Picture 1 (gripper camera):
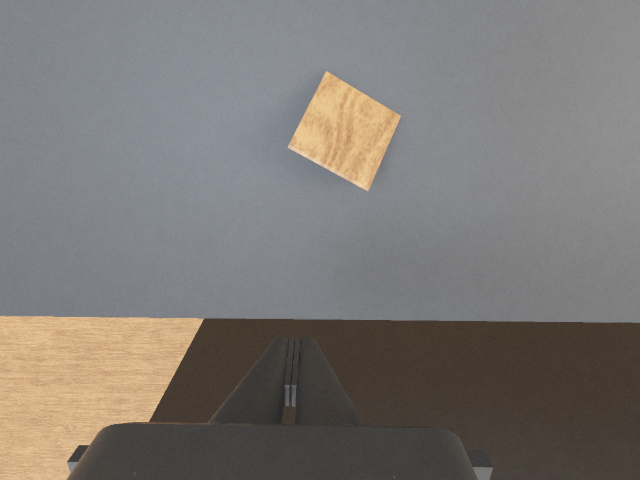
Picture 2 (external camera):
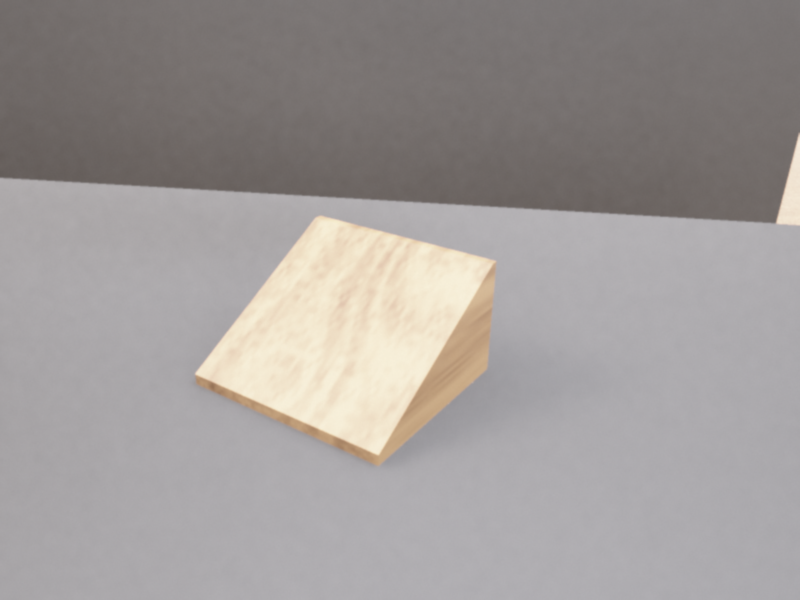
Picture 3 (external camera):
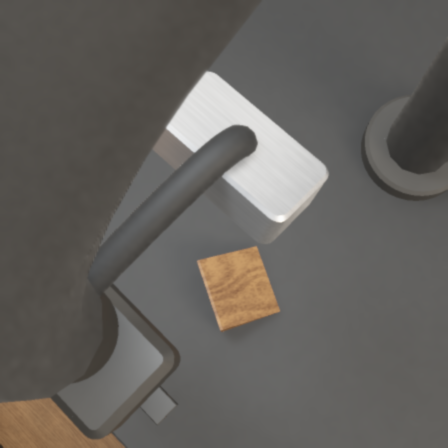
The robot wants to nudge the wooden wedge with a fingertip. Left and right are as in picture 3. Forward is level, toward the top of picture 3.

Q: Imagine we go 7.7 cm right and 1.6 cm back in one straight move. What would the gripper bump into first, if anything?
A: Nothing
